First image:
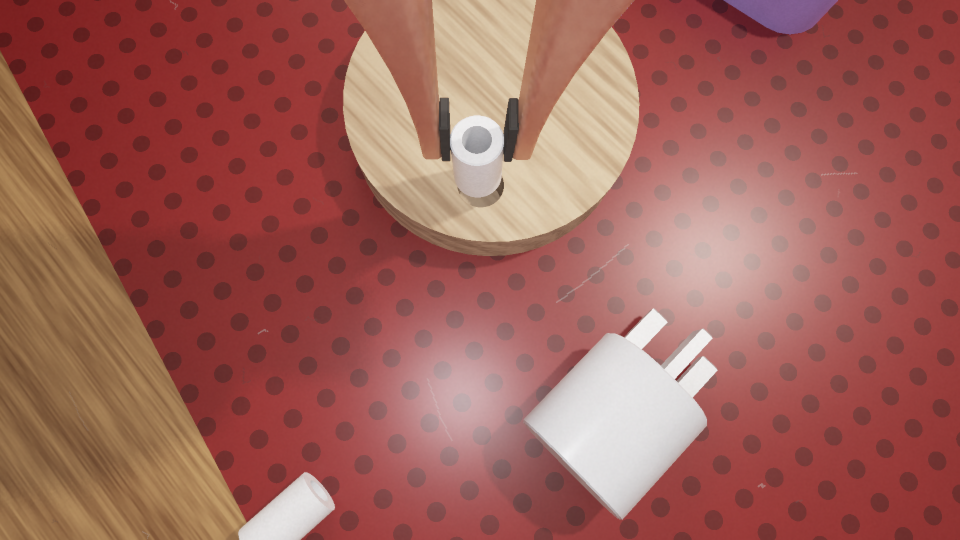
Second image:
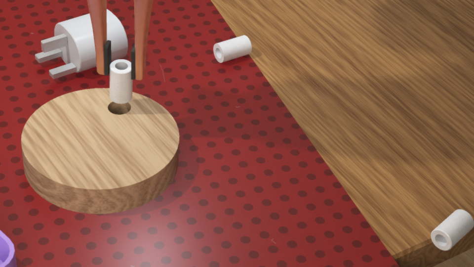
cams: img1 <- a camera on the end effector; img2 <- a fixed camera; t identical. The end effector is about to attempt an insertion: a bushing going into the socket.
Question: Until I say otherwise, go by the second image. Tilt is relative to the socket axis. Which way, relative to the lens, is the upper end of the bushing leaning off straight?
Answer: Toward the lens

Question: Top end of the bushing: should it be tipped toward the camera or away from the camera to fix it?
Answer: away

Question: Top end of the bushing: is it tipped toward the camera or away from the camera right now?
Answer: toward

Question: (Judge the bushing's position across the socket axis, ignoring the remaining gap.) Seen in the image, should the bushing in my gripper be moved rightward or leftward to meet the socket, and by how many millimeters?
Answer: Leftward, 1.1 mm

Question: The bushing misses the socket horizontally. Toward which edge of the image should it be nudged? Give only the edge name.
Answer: left
